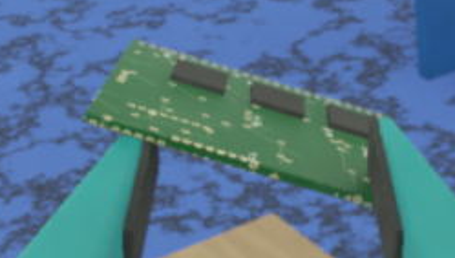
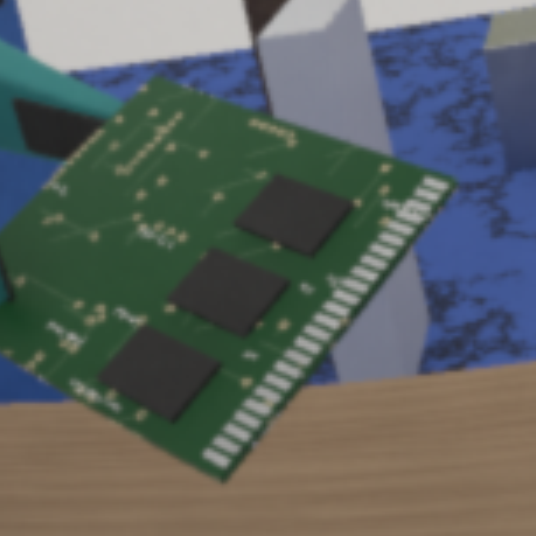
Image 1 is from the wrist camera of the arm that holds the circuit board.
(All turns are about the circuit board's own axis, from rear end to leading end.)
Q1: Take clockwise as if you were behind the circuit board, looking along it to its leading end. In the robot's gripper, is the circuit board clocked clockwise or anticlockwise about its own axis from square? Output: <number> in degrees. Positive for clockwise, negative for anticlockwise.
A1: 17
